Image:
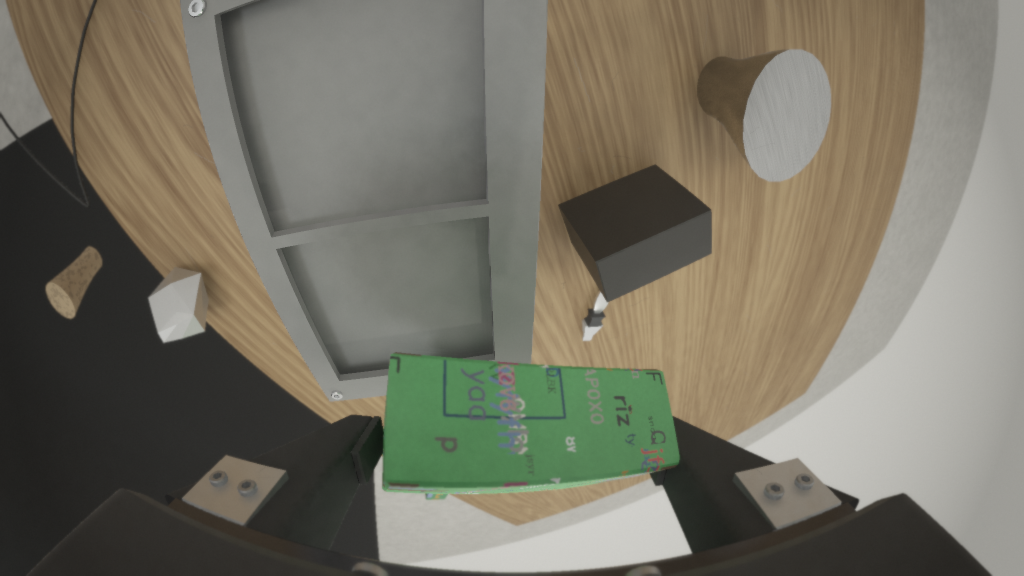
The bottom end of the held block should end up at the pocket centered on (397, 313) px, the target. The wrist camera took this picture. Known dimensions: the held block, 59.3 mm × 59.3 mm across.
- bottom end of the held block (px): [500, 402]
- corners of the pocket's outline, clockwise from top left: [275, 249], [488, 216], [495, 359], [339, 381]
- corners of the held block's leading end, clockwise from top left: [395, 352], [656, 369], [553, 425], [387, 419]
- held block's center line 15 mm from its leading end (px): [504, 459]
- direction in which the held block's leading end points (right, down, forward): [-0.06, -0.85, 0.52]
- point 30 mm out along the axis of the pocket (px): [398, 391]
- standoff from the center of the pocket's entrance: 36 mm
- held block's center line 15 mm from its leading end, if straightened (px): [513, 453]
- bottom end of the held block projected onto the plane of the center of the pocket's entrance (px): [479, 309]
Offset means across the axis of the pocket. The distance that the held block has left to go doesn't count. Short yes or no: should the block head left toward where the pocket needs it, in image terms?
Yes
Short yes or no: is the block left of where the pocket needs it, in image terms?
No
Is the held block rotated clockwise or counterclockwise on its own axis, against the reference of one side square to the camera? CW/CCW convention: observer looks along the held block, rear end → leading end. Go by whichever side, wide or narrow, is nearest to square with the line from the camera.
clockwise
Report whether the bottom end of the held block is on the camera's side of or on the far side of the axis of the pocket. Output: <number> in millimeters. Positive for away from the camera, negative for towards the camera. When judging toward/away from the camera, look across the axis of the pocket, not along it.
+2
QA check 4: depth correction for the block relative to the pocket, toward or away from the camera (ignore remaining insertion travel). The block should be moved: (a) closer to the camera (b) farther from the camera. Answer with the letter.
a
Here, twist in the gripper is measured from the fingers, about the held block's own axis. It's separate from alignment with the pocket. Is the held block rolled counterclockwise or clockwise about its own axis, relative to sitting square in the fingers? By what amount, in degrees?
20° clockwise
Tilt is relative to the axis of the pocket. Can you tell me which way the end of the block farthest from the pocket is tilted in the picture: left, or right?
Left
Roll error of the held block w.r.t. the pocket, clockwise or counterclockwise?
clockwise
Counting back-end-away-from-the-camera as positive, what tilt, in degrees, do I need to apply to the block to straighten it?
-18 degrees
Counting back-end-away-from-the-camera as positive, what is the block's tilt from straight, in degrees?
18 degrees
